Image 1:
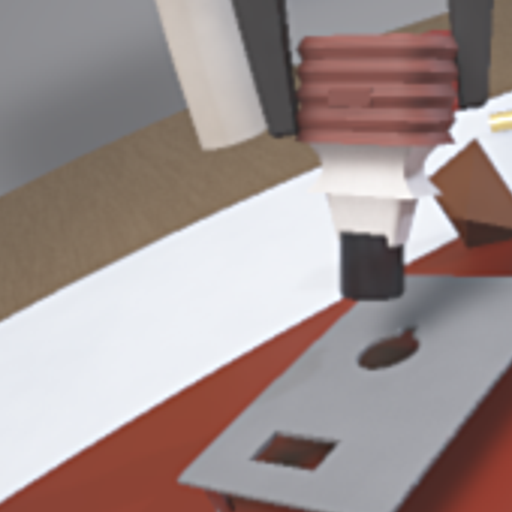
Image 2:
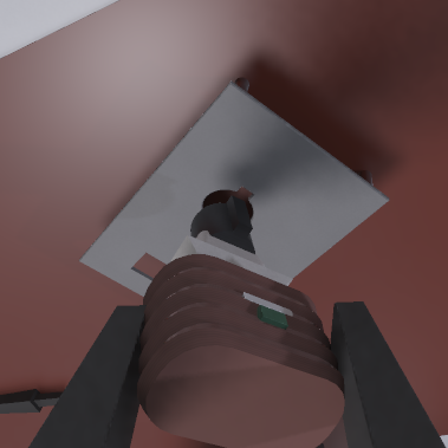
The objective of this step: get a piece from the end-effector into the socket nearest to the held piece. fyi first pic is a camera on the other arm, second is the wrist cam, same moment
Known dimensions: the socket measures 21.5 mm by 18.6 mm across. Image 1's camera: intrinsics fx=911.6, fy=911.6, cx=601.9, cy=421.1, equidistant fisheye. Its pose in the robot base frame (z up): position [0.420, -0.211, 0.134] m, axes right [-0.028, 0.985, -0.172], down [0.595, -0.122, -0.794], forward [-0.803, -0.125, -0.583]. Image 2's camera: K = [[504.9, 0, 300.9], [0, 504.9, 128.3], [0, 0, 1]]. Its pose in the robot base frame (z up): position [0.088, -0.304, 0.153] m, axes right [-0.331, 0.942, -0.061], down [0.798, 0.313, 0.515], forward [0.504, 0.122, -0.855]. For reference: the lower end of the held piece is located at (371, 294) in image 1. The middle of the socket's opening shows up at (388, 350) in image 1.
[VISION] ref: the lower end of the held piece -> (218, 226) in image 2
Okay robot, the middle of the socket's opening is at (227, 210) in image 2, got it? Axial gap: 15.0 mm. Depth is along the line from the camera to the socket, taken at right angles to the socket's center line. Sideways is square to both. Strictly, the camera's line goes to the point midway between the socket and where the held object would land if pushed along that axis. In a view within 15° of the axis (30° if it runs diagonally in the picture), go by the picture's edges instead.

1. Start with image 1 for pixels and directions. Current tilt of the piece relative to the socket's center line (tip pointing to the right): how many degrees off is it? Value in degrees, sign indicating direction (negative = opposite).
-18
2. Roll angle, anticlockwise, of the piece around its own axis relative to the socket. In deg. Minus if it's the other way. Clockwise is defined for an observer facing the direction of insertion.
+5
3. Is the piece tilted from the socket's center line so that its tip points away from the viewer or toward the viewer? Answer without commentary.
Toward
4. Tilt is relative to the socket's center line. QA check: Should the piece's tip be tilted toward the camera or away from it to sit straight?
The tip should be tilted 10° away from the camera.
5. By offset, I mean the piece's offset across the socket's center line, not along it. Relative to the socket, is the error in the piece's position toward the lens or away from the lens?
Away from the lens
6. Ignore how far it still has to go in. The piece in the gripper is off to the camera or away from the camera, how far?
Away from the camera, 6 mm.
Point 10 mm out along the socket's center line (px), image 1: (377, 319)
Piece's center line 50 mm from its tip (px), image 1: (374, 112)
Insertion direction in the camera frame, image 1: [0.17, 0.79, 0.58]
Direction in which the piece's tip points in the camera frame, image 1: [-0.07, 0.93, 0.36]
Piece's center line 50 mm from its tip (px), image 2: (238, 334)
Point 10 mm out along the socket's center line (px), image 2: (222, 229)
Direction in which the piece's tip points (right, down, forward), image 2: [-0.24, -0.34, 0.91]
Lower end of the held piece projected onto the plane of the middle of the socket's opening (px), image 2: (227, 197)
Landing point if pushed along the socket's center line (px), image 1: (387, 340)
